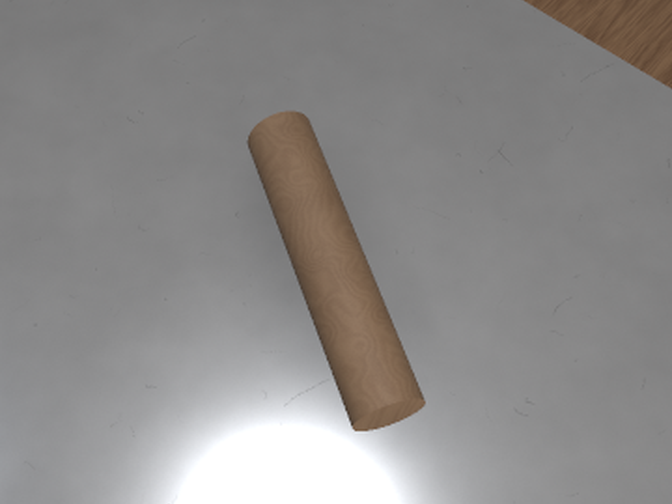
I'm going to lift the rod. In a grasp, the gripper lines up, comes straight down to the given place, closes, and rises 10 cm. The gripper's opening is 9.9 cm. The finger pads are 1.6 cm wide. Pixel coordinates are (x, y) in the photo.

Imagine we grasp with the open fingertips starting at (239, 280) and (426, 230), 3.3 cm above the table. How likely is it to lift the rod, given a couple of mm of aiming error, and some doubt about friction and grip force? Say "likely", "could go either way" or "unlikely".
unlikely
